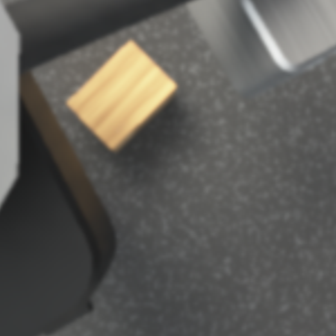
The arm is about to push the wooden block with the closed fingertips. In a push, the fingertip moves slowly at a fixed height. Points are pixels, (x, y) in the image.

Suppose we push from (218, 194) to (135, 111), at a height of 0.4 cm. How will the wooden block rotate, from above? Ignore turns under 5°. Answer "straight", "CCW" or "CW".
straight
